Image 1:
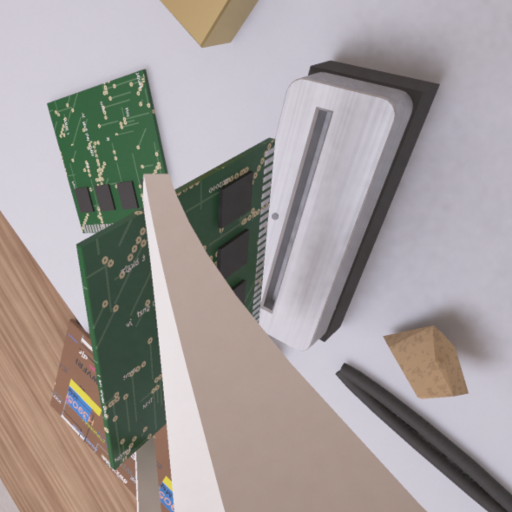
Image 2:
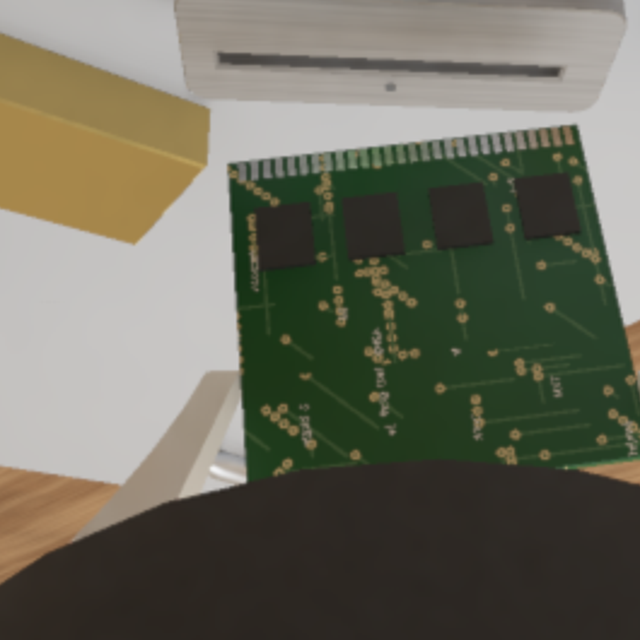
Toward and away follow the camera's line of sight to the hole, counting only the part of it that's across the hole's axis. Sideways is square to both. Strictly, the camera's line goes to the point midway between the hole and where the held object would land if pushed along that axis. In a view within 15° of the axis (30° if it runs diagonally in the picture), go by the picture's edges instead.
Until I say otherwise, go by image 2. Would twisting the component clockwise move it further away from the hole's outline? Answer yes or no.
No
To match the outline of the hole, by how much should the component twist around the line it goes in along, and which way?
Clockwise, 7°.
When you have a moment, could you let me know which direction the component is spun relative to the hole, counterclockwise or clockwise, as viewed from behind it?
Counterclockwise
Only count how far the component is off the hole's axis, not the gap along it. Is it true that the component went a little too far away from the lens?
No
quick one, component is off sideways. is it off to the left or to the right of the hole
to the right
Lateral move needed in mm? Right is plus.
-1.5 mm
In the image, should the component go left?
Yes
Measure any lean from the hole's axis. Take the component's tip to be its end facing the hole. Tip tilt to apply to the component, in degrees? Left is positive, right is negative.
-5°
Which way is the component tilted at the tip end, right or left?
Left
